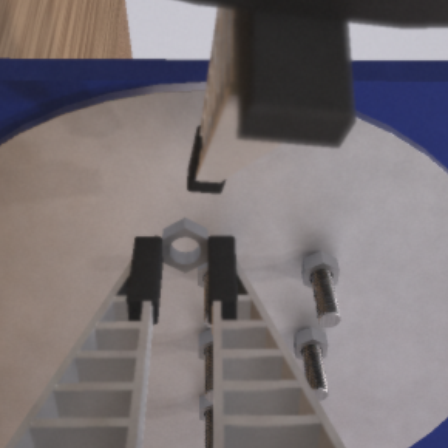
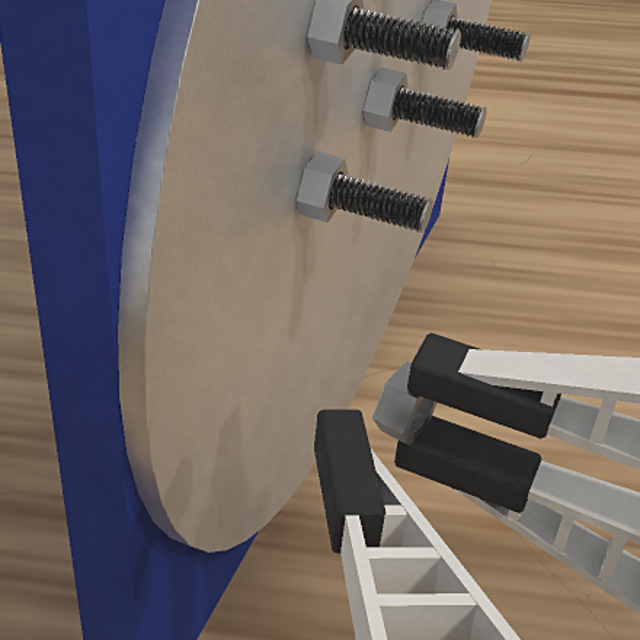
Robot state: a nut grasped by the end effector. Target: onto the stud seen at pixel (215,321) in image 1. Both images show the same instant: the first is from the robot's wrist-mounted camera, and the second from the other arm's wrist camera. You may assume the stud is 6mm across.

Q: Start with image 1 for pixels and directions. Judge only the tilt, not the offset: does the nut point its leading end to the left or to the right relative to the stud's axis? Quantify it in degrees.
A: 1° left

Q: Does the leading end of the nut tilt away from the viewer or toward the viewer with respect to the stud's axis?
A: Away

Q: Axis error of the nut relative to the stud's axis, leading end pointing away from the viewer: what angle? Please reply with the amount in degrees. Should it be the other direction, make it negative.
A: +12

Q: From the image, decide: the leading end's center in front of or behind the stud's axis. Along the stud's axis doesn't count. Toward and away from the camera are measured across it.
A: In front
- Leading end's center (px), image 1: (185, 239)
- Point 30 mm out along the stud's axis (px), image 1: (216, 424)
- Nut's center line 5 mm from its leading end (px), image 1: (185, 250)
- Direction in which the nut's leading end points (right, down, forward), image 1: [-0.04, -0.40, 0.92]
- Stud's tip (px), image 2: (427, 216)
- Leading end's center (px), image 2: (391, 395)
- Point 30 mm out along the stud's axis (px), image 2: (617, 269)
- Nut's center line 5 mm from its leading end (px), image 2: (422, 410)
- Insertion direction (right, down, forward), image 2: [-0.89, -0.30, 0.35]
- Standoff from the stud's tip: 6.8 mm
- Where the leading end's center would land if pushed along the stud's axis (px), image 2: (347, 380)
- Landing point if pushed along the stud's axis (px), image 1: (186, 219)
